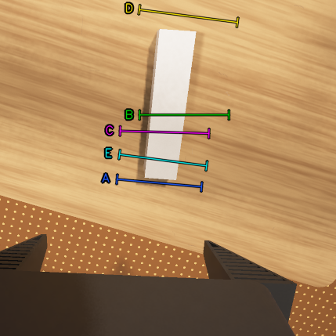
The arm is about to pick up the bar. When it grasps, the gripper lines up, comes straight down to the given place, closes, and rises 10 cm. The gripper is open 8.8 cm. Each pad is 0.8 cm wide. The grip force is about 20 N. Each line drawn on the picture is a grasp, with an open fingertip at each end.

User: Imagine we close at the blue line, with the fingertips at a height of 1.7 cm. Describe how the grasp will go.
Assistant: The fingers miss it, and close on air.
